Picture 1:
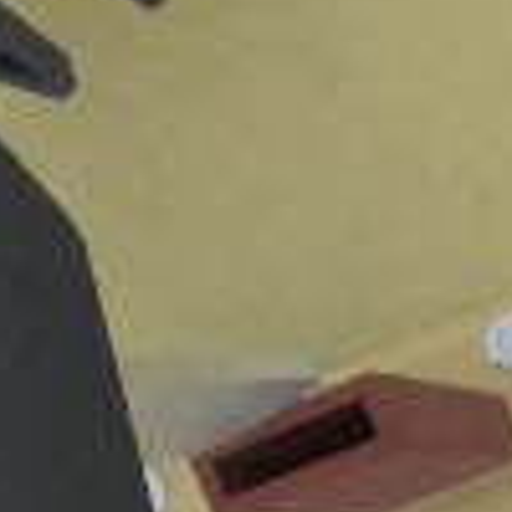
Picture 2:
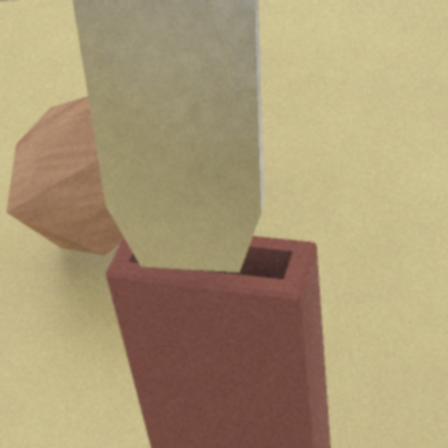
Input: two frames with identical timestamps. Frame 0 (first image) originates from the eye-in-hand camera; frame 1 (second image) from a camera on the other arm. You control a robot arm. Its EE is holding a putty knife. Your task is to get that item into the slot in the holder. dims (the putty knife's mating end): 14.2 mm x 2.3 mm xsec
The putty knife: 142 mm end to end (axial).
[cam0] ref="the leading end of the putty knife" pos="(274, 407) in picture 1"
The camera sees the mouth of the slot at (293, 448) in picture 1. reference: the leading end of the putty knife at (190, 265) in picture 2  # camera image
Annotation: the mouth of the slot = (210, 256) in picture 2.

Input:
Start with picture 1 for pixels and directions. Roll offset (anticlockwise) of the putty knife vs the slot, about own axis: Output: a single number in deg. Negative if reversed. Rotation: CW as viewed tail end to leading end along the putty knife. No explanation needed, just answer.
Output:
8

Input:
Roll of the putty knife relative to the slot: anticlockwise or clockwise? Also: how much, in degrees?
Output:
Anticlockwise, 8°

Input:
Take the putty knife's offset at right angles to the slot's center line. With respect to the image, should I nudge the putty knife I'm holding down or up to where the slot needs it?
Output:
down

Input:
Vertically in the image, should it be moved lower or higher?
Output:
Lower

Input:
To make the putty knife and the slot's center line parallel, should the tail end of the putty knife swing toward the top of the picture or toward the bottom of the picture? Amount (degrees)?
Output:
Up, 2°

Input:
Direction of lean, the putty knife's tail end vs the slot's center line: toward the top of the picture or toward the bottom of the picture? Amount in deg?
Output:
Down, 2°

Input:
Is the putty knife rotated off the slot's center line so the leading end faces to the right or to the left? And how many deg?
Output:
Right, 3°

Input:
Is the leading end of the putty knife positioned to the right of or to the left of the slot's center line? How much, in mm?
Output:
Left, 1 mm

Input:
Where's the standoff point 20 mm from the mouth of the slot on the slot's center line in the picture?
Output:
(238, 446)

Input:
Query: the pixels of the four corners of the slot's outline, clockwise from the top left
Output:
(209, 460), (362, 397), (380, 437), (226, 499)

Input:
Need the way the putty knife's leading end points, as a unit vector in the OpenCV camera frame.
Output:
[0.52, 0.11, 0.85]

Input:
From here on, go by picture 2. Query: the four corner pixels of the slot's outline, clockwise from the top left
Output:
(141, 235), (293, 251), (283, 279), (128, 261)

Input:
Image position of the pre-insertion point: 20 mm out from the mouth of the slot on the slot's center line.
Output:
(182, 88)

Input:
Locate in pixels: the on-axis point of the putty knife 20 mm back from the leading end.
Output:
(174, 90)

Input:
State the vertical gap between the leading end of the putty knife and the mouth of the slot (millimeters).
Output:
3 mm

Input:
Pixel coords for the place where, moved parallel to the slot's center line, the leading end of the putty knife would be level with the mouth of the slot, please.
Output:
(194, 284)

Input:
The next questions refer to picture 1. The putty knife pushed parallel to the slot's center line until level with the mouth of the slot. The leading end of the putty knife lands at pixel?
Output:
(280, 407)
